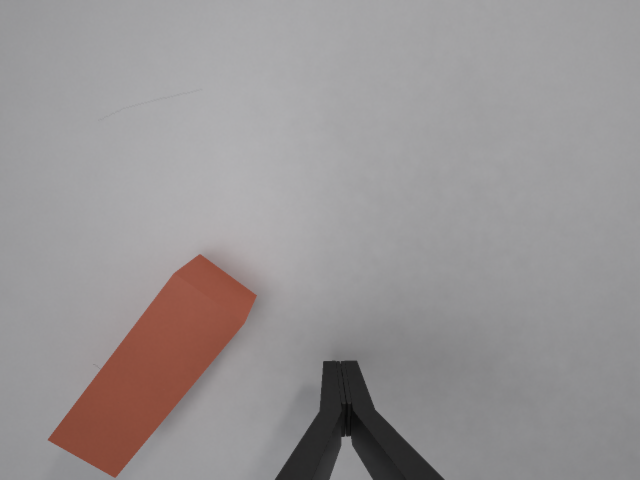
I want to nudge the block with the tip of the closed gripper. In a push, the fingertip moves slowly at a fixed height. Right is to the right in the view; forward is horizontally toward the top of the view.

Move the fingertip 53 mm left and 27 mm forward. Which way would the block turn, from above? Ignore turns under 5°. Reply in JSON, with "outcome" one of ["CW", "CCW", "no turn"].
{"outcome": "CCW"}

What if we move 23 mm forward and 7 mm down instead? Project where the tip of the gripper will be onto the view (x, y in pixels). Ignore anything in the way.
(339, 311)
